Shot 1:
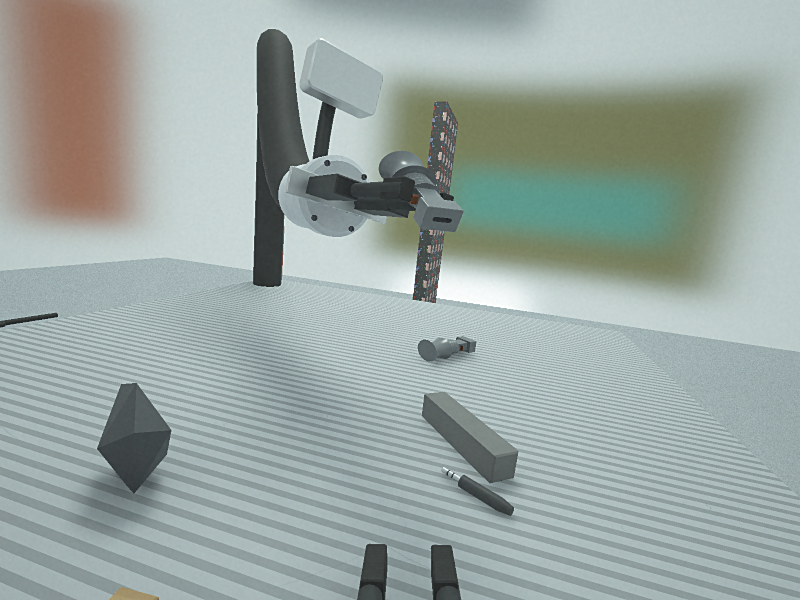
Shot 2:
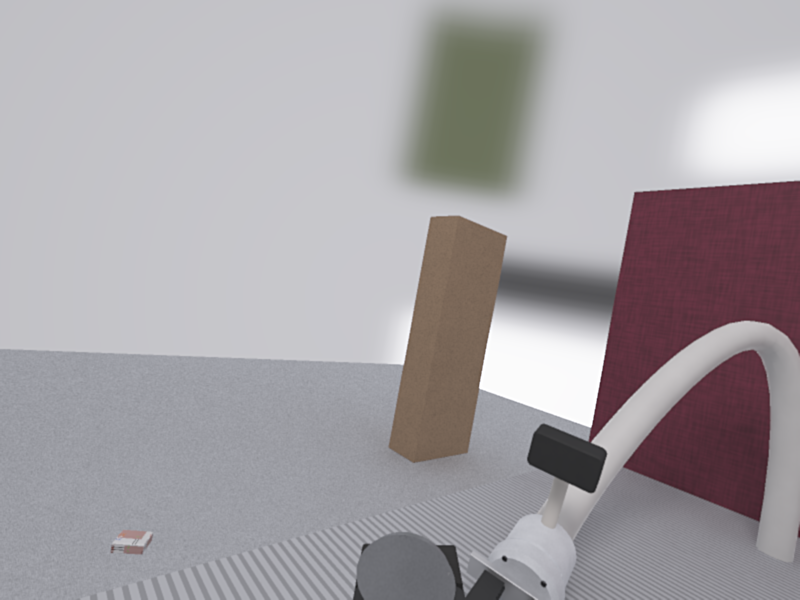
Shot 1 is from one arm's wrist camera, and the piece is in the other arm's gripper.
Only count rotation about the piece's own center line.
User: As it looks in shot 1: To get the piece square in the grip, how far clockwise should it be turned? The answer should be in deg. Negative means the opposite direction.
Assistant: 13
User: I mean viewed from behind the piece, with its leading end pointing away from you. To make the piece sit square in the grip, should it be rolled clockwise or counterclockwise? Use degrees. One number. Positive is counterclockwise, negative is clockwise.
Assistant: 13
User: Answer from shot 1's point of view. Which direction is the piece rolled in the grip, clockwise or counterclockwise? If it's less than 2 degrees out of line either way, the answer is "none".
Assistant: Counterclockwise
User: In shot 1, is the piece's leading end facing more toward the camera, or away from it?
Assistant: Toward
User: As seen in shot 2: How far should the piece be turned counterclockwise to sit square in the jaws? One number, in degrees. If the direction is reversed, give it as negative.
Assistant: 13
